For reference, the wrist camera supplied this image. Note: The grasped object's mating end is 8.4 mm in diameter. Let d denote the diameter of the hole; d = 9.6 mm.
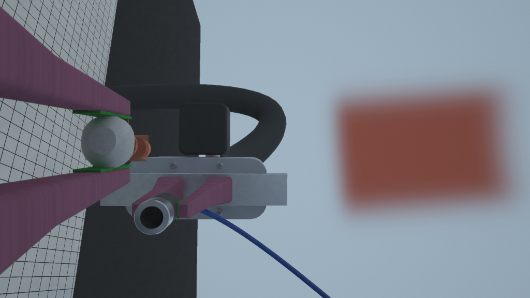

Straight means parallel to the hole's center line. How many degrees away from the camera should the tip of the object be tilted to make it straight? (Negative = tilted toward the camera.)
-6°

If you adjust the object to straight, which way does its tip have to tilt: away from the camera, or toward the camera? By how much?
Toward the camera, 6 degrees

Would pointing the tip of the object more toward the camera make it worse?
No

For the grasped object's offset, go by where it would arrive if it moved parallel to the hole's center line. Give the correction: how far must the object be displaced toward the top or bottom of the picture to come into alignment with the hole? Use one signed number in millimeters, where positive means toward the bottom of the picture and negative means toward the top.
+29.0 mm

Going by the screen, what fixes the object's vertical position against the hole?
Bring it lower
